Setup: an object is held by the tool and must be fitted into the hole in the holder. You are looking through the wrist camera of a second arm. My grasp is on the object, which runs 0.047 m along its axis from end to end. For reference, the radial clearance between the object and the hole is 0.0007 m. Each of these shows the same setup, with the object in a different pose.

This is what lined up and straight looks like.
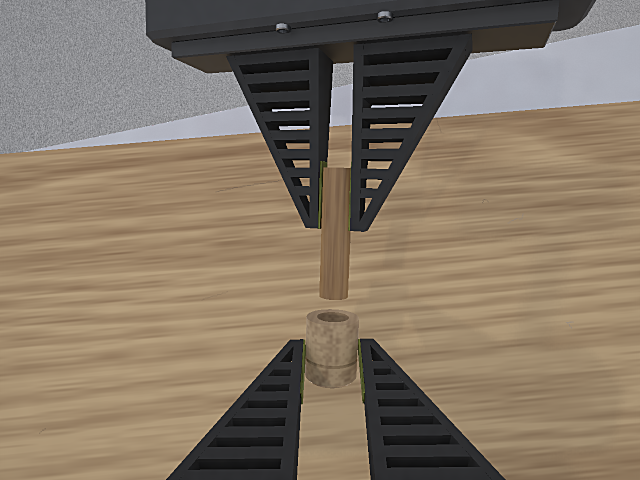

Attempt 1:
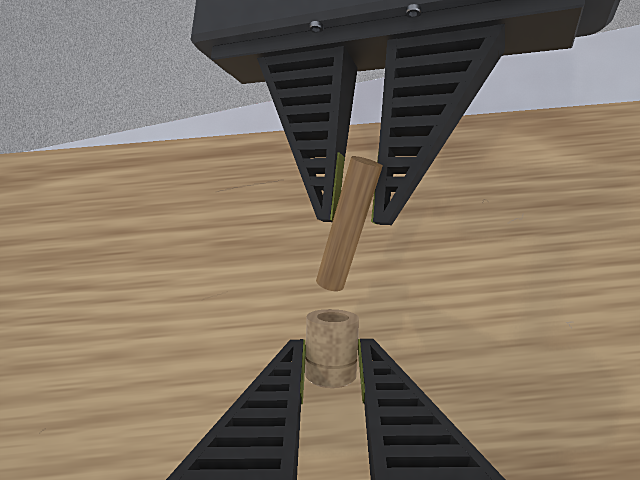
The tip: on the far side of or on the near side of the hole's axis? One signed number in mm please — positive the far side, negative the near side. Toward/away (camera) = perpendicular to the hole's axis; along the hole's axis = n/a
0.3
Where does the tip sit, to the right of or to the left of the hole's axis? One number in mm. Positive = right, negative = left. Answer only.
-1.5
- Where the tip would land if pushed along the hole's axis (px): [328, 316]

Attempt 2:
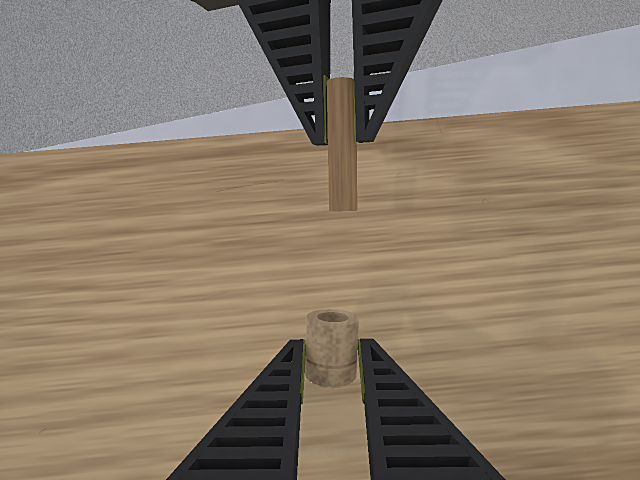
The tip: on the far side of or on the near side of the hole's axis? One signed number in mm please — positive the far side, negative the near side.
6.5
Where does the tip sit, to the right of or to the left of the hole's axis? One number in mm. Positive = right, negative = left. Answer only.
2.4
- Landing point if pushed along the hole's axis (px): [339, 312]

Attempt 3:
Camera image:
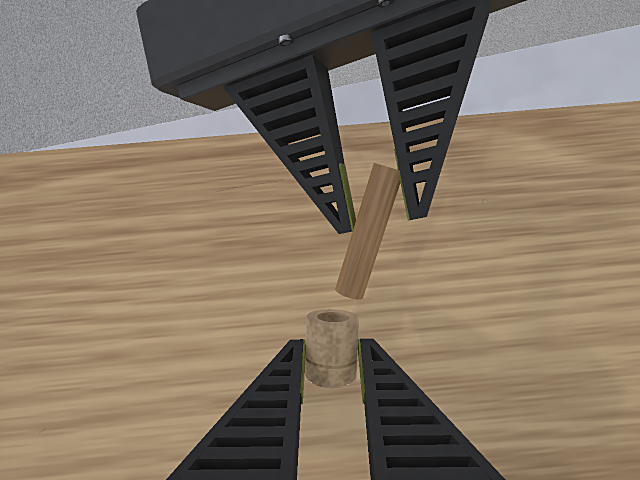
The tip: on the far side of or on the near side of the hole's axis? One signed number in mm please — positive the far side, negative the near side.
-2.7
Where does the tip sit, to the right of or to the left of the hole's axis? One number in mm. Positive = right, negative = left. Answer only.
5.7
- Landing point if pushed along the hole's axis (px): [348, 319]

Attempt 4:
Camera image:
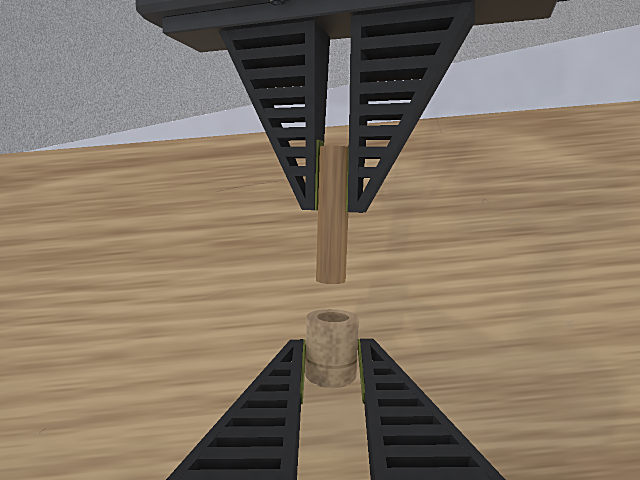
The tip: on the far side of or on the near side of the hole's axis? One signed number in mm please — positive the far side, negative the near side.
-4.3
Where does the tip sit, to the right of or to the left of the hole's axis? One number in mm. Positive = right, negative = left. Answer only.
-1.2
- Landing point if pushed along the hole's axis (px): [329, 320]

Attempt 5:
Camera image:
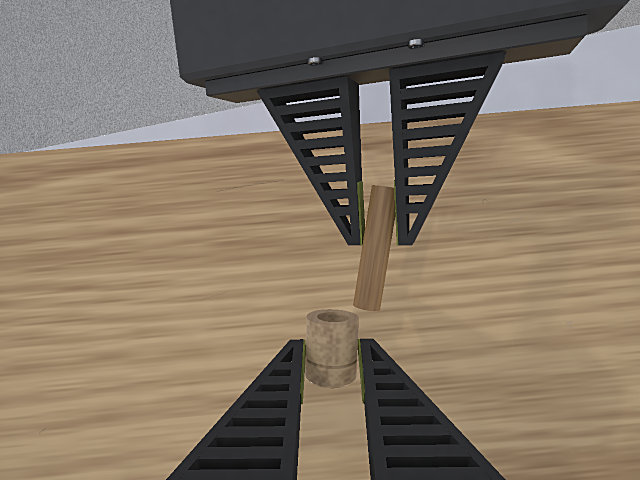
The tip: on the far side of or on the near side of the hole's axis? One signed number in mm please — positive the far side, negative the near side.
7.4
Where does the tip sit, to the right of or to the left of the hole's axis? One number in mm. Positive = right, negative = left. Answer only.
12.7
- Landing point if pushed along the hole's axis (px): [366, 312]

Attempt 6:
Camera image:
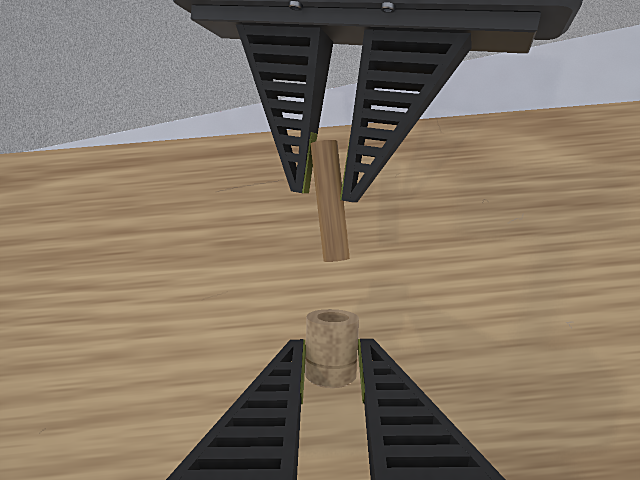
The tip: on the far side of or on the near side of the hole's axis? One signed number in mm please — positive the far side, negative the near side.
14.7
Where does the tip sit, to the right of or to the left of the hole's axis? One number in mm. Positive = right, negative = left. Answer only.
0.7
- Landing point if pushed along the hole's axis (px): [334, 305]
